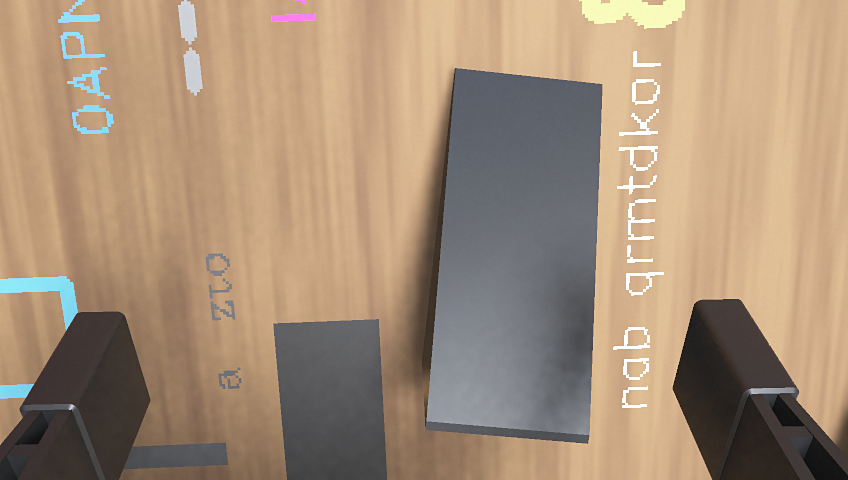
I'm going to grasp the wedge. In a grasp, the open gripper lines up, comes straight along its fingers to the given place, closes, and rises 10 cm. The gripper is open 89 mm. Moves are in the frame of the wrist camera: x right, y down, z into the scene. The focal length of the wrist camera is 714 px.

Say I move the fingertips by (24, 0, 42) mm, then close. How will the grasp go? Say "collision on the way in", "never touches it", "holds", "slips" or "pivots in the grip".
holds
